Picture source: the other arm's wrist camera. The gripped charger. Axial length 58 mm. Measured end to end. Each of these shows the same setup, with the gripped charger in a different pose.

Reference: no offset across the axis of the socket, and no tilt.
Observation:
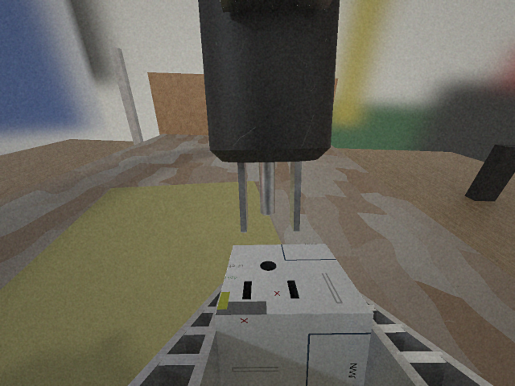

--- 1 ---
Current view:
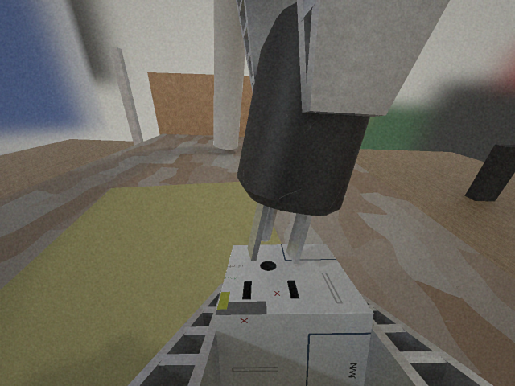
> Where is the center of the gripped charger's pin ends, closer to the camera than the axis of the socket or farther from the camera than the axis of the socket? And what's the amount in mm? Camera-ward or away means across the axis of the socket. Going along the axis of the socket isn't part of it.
farther, 4.6 mm
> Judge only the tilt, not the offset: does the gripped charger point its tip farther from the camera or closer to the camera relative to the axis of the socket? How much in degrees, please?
closer, 1°
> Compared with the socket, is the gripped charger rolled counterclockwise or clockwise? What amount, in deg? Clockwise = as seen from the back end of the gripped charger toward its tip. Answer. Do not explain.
counterclockwise, 13°

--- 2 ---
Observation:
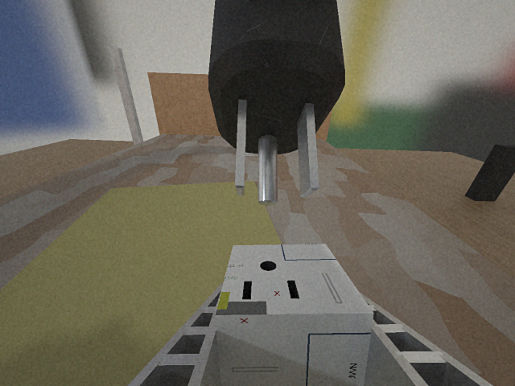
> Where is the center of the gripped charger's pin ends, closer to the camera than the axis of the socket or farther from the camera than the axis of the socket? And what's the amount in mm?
closer, 12.4 mm
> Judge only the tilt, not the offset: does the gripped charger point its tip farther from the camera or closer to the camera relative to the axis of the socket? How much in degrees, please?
closer, 27°
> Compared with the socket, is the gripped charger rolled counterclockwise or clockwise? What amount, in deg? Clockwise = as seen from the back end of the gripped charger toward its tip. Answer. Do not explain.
counterclockwise, 4°

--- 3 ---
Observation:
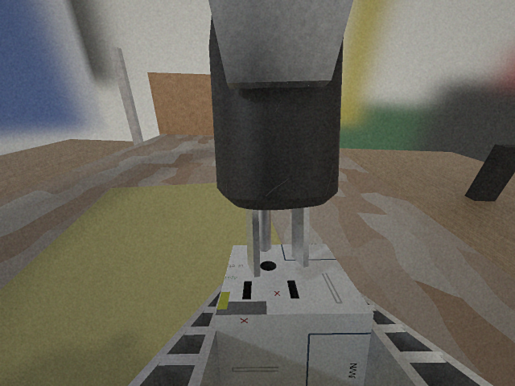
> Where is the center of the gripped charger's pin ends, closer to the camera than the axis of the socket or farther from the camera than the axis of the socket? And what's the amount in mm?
closer, 2.7 mm
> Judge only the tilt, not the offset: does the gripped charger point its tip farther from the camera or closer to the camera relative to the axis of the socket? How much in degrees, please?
closer, 5°
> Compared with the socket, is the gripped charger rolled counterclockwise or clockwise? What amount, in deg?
counterclockwise, 17°

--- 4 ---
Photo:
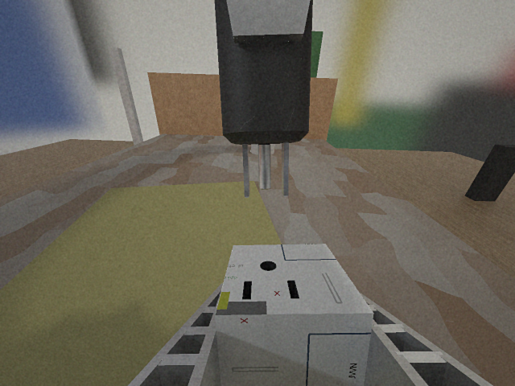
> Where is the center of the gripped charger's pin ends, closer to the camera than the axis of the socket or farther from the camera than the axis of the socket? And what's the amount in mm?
farther, 17.4 mm
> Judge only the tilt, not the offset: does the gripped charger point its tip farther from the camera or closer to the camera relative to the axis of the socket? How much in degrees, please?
closer, 1°
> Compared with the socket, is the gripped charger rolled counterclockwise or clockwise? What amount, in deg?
0°

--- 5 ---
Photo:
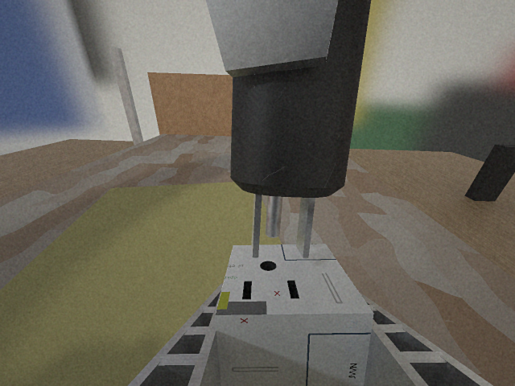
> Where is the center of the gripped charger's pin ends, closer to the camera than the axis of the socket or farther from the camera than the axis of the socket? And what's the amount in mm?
farther, 0.2 mm
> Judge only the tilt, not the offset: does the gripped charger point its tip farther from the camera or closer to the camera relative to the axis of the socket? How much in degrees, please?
closer, 2°
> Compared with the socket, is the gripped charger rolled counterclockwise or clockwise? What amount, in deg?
counterclockwise, 5°

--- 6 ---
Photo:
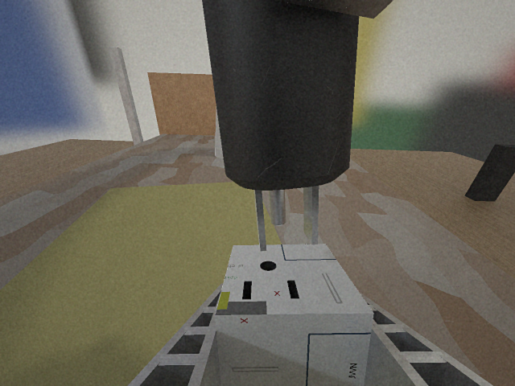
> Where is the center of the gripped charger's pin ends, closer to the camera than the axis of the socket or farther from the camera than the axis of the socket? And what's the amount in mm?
closer, 0.2 mm
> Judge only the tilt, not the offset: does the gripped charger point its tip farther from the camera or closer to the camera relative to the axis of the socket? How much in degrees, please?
farther, 5°
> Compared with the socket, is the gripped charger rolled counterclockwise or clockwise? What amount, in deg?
counterclockwise, 5°

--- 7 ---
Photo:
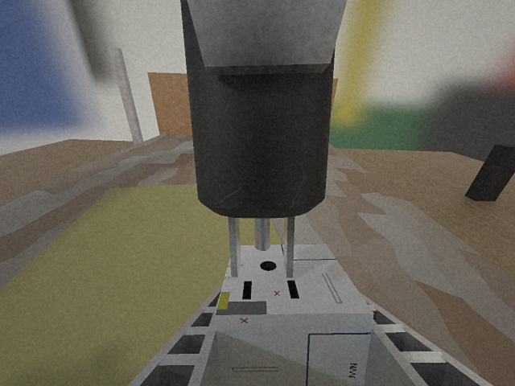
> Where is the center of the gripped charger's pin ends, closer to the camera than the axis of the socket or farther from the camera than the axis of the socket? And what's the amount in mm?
closer, 4.3 mm
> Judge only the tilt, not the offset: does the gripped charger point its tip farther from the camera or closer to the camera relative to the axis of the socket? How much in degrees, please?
0°
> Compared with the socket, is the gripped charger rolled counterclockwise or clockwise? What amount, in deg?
clockwise, 1°
